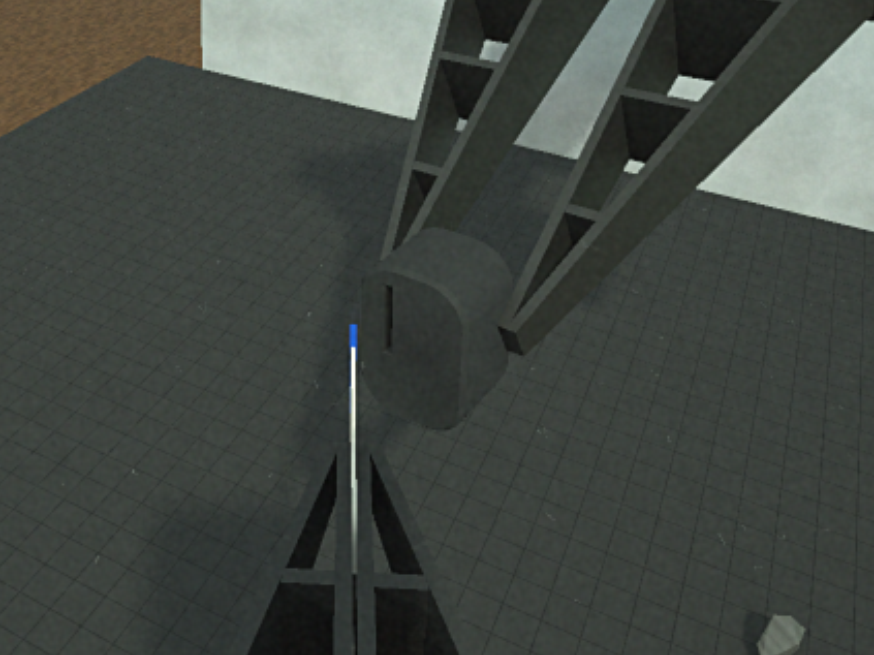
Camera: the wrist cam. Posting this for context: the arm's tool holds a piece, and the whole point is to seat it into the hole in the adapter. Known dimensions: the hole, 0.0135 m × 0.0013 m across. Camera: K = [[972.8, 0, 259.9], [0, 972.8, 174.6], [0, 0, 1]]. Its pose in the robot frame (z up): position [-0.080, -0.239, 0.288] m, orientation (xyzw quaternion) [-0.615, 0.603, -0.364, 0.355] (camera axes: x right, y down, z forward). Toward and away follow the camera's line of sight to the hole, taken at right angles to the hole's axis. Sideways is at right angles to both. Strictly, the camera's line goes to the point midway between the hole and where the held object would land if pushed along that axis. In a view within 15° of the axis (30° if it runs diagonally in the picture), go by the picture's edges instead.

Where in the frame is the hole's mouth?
x=387, y=320
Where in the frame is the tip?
x=352, y=341
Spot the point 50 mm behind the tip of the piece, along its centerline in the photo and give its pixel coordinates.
x=352, y=598
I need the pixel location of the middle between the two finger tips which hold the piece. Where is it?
x=352, y=466
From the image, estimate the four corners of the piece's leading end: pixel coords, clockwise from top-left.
x=350, y=309, x=355, y=309, x=354, y=372, x=349, y=372
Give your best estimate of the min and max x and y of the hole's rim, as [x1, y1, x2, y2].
[383, 285, 391, 354]
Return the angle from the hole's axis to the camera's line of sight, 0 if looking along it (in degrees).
46°
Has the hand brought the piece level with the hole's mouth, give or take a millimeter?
no
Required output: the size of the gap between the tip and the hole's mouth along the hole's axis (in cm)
0.75 cm
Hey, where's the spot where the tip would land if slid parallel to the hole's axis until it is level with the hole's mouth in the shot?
x=377, y=320
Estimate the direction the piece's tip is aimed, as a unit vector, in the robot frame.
[1.00, -0.07, -0.01]
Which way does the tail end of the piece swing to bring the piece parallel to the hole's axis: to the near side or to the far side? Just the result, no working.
far side
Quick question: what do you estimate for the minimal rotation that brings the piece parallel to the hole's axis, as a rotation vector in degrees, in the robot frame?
[0, -1, -35]
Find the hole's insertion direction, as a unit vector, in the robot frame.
[0.77, -0.63, 0.01]
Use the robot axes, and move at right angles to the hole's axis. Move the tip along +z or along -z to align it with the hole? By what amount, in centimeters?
+z, 0.09 cm
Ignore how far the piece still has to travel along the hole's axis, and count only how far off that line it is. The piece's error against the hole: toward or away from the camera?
Away
